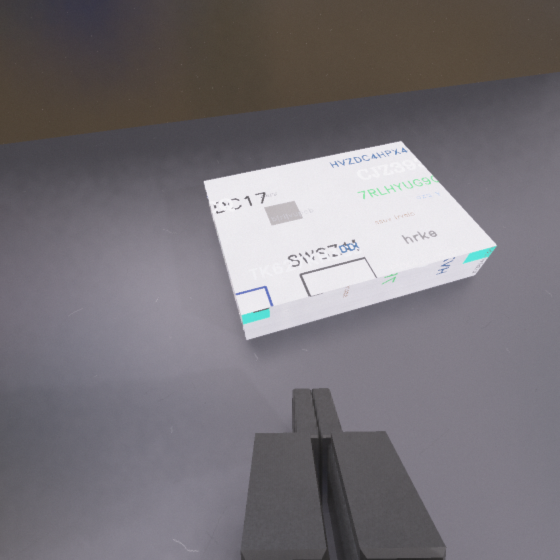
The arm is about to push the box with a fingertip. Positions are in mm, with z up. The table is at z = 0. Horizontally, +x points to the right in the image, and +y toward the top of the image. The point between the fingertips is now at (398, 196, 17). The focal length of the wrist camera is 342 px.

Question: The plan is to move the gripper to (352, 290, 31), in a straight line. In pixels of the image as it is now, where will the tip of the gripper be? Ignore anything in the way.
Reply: (211, 213)

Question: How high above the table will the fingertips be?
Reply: 31 mm

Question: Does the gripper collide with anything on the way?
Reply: Yes
